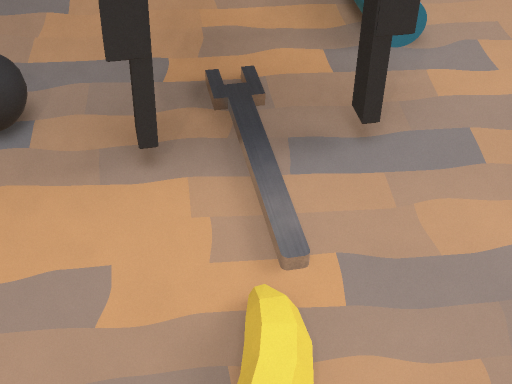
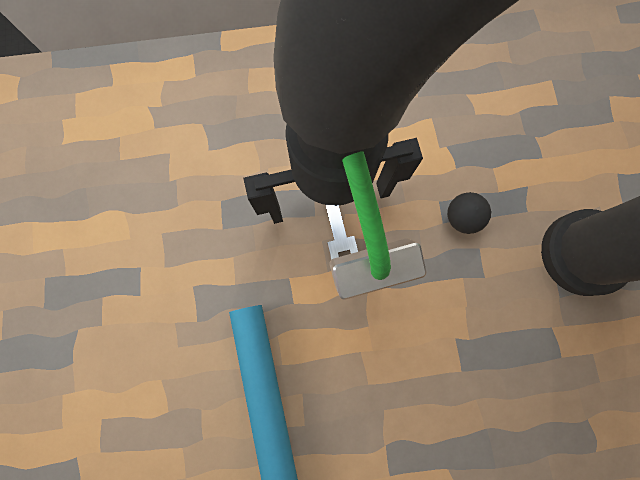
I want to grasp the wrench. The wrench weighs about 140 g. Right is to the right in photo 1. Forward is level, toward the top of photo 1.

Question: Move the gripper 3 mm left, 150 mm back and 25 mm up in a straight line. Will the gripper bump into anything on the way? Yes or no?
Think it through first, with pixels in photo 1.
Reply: Path of the gripper's tip: (258, 127) to (253, 319)
Height above the table: 14 mm to 39 mm
Nothing is in the way.
Answer: No
